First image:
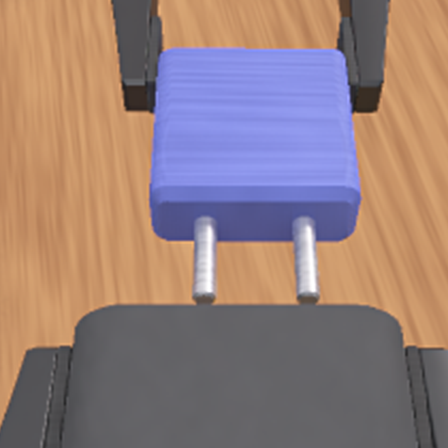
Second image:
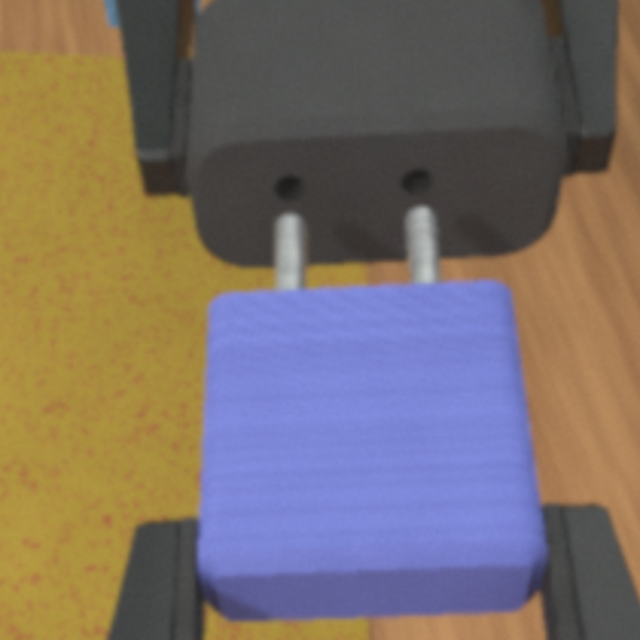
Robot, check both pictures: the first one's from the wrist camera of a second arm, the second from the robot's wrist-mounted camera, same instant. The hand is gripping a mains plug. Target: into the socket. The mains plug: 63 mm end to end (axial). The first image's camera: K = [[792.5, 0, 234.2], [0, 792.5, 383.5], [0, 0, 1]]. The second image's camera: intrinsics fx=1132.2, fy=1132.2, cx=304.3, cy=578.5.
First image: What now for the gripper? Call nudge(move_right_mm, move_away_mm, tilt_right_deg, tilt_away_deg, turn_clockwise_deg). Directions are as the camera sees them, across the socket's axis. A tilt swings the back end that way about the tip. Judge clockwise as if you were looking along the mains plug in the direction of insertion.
nudge(0.0, 0.0, 0, 0, 0)
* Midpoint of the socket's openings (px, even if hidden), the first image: (257, 333)
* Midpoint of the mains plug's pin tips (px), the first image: (256, 300)
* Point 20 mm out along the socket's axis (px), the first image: (255, 247)
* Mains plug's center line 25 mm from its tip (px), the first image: (254, 199)
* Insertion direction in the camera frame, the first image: [0.00, 0.86, -0.51]
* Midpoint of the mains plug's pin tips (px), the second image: (355, 220)
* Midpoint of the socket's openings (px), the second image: (353, 185)
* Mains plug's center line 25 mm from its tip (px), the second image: (361, 350)
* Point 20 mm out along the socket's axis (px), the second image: (358, 283)
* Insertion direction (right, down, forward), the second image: [-0.01, -0.86, 0.50]
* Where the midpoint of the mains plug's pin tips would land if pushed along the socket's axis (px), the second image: (353, 185)
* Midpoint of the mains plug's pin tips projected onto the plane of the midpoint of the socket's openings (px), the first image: (257, 333)
